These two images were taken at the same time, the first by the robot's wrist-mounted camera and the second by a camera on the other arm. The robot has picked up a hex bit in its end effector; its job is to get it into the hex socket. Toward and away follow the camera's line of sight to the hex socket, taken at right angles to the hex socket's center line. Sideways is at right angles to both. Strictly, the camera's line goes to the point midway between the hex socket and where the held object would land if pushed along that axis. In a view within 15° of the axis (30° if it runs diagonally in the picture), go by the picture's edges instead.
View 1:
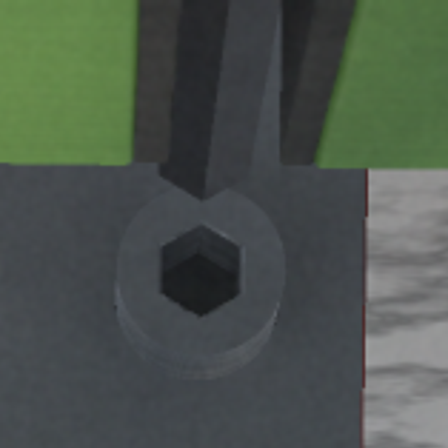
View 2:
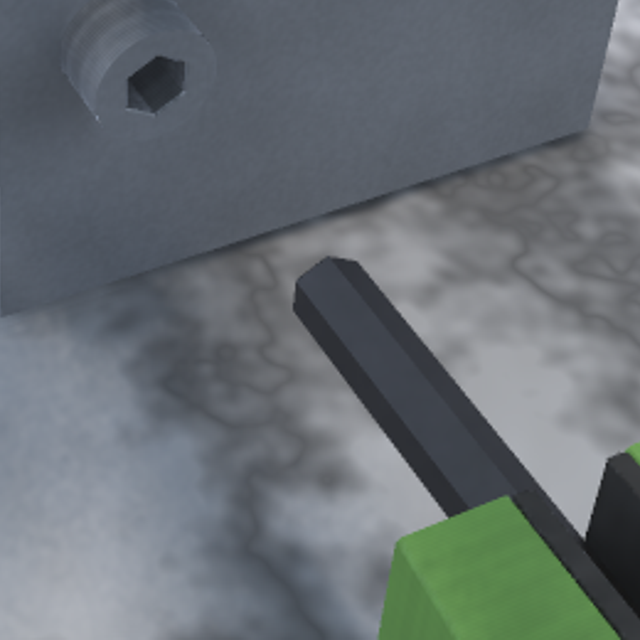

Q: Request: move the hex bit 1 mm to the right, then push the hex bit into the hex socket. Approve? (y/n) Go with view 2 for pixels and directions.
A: No. That move goes the wrong way. Move the hex bit 1 mm to the left. Then slide it straight in.
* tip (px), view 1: (203,151)
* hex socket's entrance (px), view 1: (201,269)
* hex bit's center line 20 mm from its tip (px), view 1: (220,19)
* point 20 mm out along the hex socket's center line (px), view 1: (214,176)
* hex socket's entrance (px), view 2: (156,86)
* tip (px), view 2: (322,282)
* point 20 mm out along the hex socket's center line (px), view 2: (276,242)
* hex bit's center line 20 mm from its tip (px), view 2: (483,488)
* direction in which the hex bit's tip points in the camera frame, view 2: [-0.40, -0.54, 0.74]
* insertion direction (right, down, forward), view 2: [-0.40, -0.54, 0.74]
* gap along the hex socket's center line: 25 mm
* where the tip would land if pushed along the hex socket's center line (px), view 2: (166,82)
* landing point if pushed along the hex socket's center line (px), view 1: (188,271)
